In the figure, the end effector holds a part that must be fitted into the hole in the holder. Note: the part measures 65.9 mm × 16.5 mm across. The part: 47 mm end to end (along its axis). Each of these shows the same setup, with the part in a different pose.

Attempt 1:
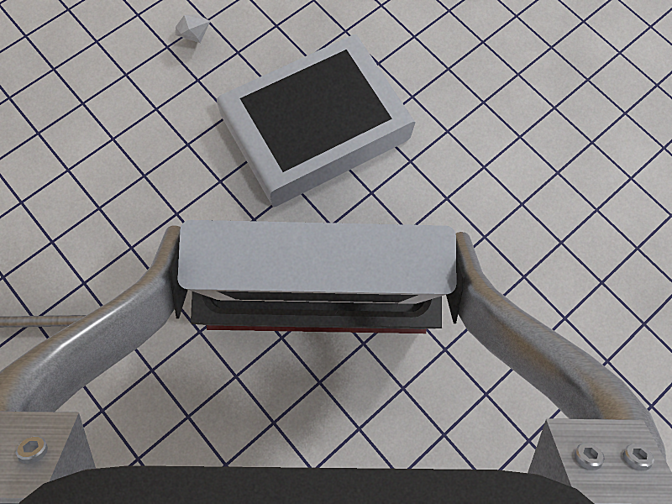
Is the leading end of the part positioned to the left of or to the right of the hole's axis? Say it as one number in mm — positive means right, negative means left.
0.0

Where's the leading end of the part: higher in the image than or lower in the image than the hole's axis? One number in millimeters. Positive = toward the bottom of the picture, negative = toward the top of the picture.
0.0

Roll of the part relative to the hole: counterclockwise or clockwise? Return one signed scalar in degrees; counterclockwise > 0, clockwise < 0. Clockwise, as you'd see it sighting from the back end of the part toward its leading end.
0

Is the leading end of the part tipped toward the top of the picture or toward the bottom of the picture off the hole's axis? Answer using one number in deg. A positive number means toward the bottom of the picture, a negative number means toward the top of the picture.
0

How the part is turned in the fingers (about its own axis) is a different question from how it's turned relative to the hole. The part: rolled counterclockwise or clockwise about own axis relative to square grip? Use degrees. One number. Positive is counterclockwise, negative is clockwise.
0

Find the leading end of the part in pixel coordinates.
(318, 275)

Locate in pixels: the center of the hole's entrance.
(318, 277)

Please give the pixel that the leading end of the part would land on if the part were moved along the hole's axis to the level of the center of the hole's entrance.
(318, 277)

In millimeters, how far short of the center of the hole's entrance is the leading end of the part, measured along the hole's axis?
Can't tell exactly from nearly end-on: roughly 0 to 14 mm. A look from the side would help.

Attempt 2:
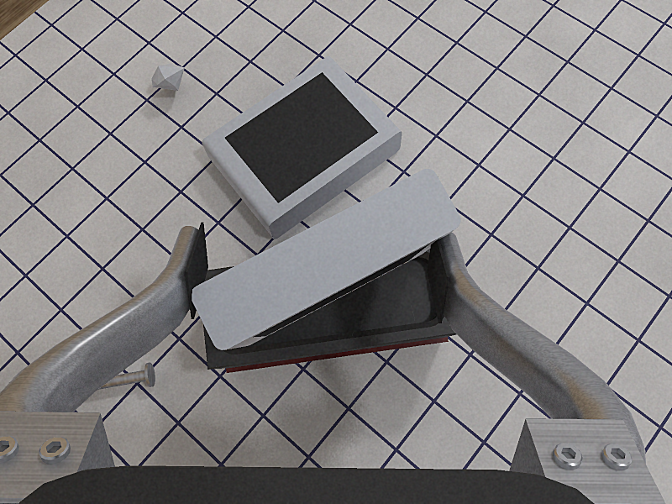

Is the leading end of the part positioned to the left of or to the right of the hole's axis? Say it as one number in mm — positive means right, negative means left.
-0.9

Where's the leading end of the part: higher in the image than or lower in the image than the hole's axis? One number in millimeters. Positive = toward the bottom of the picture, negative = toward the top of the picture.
-7.9

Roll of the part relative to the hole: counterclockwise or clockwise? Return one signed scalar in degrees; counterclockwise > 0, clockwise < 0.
20

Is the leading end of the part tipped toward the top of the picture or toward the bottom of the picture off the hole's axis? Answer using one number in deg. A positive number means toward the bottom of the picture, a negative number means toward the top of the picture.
-2

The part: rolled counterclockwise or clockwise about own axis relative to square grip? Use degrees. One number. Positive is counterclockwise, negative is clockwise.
29

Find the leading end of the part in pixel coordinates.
(325, 275)

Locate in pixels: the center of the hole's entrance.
(328, 301)

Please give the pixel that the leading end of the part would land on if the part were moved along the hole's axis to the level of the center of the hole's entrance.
(325, 277)

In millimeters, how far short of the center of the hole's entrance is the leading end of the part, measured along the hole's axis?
Can't tell exactly from nearly end-on: roughly 0 to 12 mm. A look from the side would help.

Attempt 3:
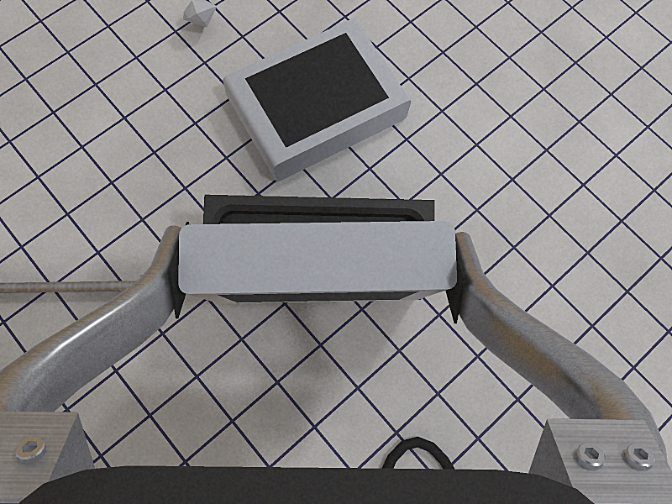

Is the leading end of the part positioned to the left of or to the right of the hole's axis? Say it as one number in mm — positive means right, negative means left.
-0.4

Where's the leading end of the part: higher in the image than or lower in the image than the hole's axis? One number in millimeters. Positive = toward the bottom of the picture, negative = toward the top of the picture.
13.6

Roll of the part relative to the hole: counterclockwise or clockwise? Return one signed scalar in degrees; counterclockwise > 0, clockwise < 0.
2

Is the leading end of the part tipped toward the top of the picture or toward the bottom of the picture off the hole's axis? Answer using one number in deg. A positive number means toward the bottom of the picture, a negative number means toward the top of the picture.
0

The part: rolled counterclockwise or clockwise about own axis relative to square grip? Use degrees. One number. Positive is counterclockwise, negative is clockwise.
2

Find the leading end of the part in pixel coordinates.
(318, 275)

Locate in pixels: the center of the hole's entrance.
(319, 241)

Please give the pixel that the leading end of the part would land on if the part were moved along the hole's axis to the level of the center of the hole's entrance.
(317, 280)

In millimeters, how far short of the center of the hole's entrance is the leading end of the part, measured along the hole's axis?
Can't tell exactly from nearly end-on: roughly 5 to 27 mm. A look from the side would help.

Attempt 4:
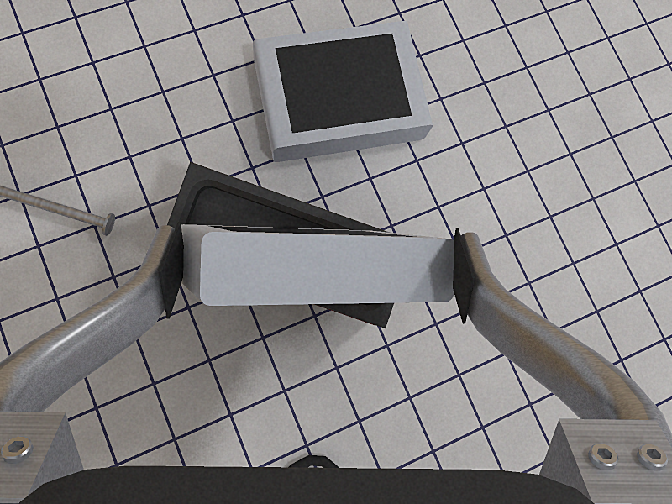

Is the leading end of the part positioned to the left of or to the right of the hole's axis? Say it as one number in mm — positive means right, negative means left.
-1.5

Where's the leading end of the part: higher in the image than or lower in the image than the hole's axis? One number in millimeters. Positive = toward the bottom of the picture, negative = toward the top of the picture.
3.4

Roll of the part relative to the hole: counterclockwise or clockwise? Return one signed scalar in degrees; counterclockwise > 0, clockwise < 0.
18

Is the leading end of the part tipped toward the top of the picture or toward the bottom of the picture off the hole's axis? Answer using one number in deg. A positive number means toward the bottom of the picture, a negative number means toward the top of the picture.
-6

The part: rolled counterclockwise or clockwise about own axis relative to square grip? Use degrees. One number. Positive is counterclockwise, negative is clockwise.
-1

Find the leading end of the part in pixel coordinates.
(282, 254)

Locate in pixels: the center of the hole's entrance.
(288, 245)

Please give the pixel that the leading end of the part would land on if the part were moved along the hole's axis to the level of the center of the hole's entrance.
(283, 255)

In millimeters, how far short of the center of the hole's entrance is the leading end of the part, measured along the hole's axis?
Can't tell exactly from nearly end-on: roughly 2 to 23 mm. A look from the side would help.

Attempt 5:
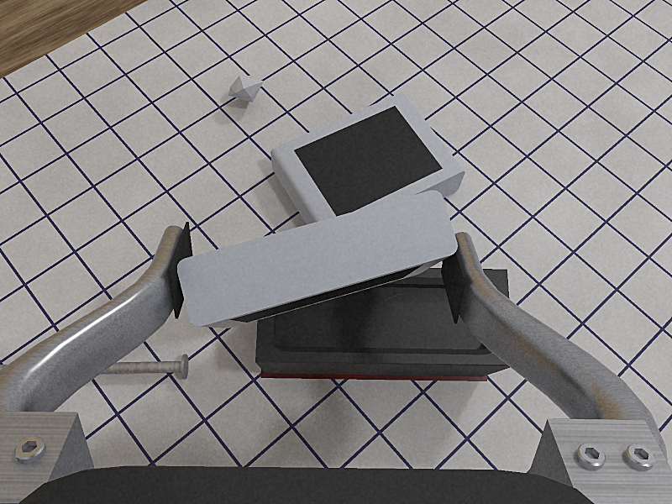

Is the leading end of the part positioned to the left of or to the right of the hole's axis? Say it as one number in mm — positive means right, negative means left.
-21.3

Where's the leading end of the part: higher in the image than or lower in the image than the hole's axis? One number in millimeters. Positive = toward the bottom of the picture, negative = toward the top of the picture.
-11.2

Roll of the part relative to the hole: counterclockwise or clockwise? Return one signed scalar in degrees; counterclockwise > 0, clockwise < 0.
17

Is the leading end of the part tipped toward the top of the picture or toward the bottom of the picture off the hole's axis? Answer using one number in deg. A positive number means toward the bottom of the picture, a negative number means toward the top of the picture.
-9

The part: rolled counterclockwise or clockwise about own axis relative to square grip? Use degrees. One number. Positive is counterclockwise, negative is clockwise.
17

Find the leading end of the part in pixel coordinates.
(318, 275)

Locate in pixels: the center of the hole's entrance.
(384, 314)

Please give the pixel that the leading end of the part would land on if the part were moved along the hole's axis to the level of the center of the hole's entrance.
(318, 279)

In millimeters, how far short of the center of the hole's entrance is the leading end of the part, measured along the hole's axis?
Can't tell exactly from nearly end-on: roughly 0 to 13 mm. A look from the side would help.

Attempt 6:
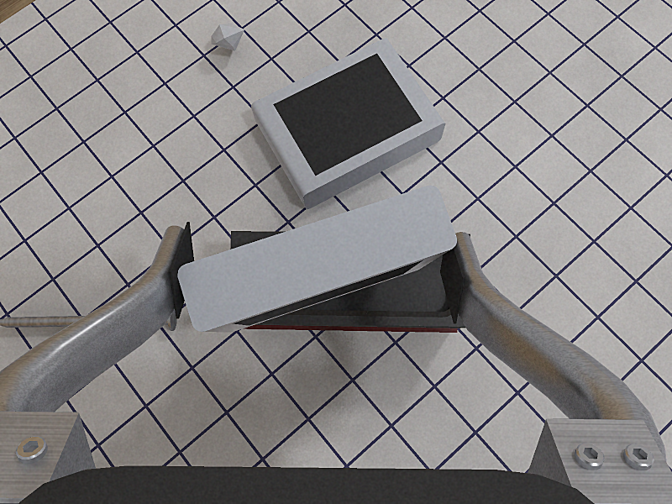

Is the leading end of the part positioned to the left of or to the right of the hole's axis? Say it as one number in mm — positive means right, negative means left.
-9.6

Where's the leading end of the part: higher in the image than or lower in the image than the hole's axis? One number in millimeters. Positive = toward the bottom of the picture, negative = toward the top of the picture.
0.0

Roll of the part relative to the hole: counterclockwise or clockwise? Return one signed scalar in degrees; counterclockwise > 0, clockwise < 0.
20

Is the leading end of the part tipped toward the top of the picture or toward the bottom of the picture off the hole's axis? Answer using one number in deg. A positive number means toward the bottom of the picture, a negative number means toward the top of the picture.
0

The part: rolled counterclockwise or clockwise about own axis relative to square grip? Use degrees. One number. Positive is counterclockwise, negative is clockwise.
20

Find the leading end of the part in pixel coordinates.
(318, 275)

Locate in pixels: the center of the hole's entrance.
(349, 278)

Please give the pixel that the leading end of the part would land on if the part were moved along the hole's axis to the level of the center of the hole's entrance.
(320, 278)

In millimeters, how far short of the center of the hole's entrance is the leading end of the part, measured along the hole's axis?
Can't tell exactly from nearly end-on: roughly 0 to 21 mm. A look from the side would help.

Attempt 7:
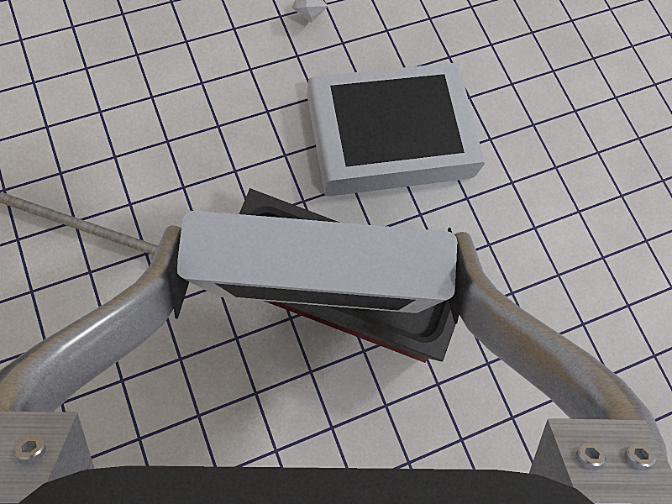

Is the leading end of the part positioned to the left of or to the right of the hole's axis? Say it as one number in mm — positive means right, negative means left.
-8.5

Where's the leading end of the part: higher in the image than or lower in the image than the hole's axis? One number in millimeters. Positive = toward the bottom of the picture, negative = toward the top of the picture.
2.8

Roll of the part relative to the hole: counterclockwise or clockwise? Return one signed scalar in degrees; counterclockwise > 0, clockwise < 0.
16

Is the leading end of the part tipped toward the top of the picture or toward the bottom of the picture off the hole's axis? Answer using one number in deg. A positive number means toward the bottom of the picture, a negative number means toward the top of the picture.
2

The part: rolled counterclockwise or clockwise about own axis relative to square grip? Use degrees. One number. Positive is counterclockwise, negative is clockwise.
-4

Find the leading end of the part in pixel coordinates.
(319, 278)

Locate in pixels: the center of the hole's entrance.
(344, 273)

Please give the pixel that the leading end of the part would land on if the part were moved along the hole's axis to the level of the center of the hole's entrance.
(319, 281)

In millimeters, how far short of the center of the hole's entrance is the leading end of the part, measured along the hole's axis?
Can't tell exactly from nearly end-on: roughly 0 to 20 mm. A look from the side would help.

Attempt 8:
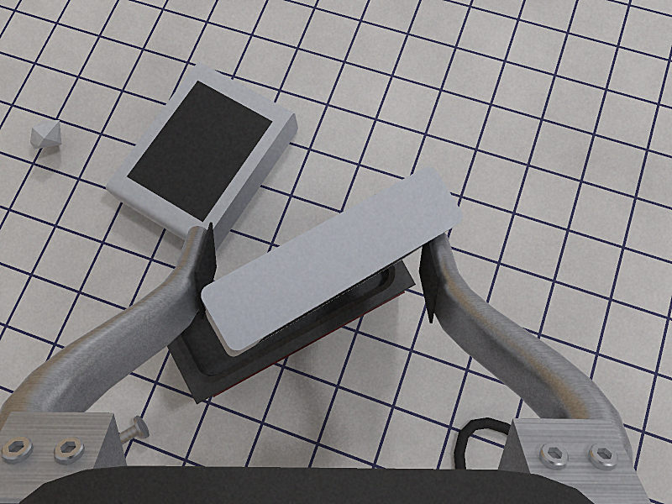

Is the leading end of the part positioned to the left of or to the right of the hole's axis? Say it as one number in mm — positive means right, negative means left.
8.3

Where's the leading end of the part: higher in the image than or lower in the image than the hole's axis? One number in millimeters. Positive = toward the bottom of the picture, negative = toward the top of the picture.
-5.5

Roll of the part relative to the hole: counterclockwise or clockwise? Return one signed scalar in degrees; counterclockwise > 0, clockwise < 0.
2

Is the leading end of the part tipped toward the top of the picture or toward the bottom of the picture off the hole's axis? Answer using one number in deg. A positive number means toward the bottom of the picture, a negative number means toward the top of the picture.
5

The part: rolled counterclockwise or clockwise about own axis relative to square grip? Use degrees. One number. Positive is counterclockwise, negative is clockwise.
32

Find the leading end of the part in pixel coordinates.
(311, 282)

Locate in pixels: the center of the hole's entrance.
(285, 300)

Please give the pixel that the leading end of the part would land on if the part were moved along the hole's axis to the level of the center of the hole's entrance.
(311, 284)

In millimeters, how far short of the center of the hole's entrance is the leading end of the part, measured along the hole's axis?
Can't tell exactly from nearly end-on: roughly 0 to 18 mm. A look from the side would help.
